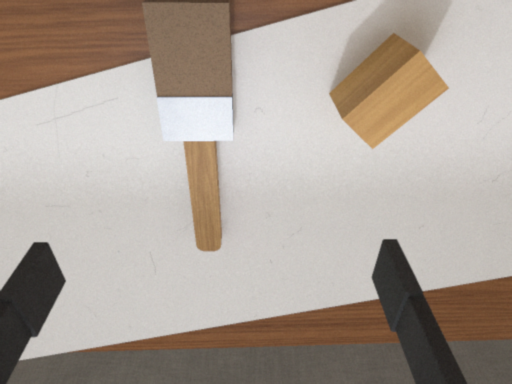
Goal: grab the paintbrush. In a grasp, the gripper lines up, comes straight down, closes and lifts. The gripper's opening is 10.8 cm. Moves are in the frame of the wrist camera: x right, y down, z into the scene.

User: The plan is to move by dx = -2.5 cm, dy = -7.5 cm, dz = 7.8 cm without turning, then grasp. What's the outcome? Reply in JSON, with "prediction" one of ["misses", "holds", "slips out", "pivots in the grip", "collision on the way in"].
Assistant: {"prediction": "holds"}

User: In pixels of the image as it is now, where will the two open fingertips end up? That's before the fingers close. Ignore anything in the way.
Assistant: (90, 99) and (284, 98)

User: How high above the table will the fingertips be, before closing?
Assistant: 0.5 cm

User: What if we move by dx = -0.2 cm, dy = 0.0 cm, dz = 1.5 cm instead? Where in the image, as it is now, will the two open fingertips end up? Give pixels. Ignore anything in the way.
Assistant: (75, 254) and (357, 251)

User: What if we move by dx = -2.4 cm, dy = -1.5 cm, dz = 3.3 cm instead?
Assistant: (45, 213) and (295, 211)
